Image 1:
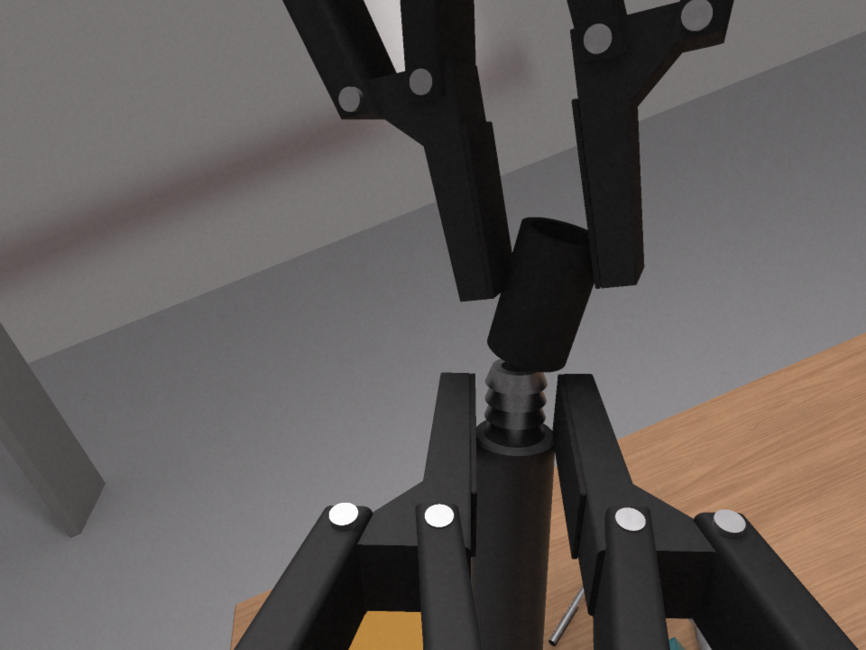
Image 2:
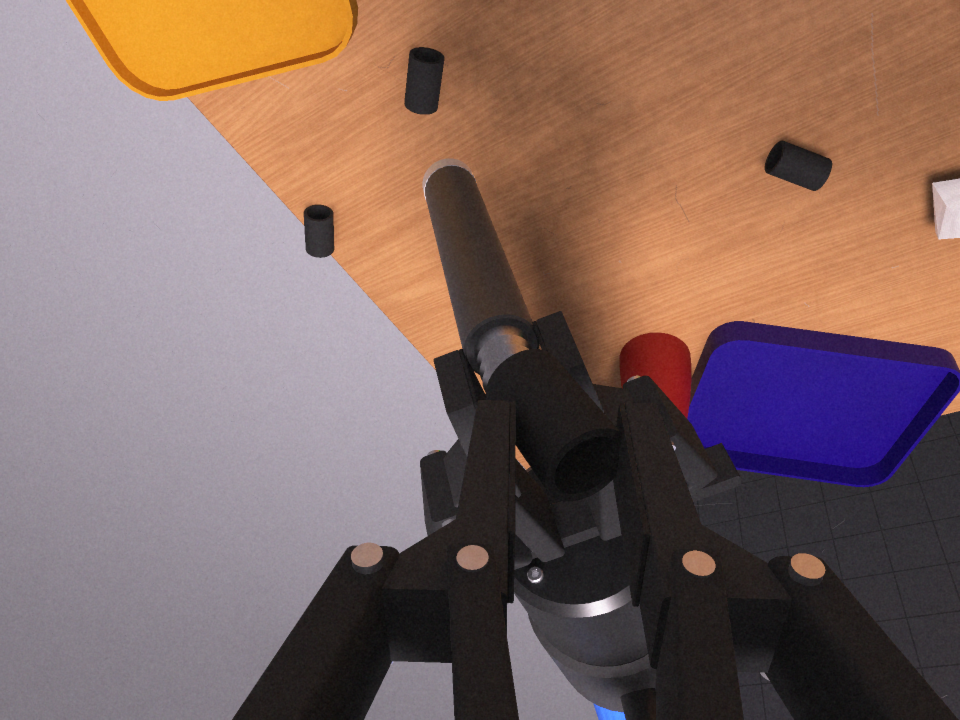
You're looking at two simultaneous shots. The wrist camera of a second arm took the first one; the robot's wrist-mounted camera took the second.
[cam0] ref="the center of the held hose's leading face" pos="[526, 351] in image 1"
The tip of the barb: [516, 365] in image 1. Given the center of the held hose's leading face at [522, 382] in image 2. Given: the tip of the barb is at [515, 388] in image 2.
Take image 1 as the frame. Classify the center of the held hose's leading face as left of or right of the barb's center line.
right
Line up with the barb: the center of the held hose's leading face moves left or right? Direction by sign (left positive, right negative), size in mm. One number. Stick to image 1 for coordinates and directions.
2
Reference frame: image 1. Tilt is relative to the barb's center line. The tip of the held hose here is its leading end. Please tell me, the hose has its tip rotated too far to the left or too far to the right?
Too far to the left.
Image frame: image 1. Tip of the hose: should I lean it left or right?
Right.
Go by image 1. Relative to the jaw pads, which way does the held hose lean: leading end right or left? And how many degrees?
left, 26 deg
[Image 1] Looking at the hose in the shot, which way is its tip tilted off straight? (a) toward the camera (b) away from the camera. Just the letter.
b
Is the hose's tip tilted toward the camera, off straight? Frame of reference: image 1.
No.
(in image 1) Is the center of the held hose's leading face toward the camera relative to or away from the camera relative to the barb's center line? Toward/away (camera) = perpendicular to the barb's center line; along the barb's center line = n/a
away
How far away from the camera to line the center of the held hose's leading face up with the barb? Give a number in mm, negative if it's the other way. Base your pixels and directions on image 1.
-3
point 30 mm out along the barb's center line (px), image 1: [522, 224]
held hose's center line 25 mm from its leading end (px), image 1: [561, 242]
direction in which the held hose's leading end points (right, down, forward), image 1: [-0.22, 0.88, 0.41]
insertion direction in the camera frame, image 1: [0.00, 0.95, 0.31]
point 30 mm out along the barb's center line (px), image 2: [546, 485]
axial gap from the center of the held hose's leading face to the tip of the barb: 2 mm
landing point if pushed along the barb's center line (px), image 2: [520, 376]
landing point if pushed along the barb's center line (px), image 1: [525, 361]
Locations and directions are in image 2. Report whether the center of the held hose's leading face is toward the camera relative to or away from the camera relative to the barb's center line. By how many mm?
toward, 3 mm
